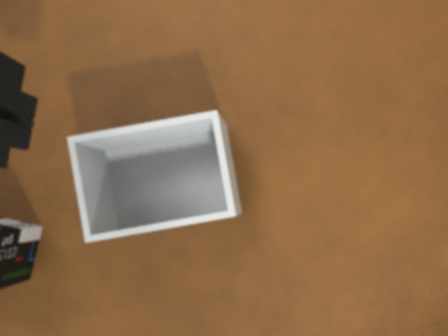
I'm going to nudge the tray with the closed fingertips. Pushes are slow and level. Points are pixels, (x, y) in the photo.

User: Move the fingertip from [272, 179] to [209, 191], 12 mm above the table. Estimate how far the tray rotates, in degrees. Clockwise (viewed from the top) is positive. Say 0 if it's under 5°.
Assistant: 20

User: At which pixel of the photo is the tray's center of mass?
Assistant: [163, 178]

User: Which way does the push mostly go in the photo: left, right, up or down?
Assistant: left
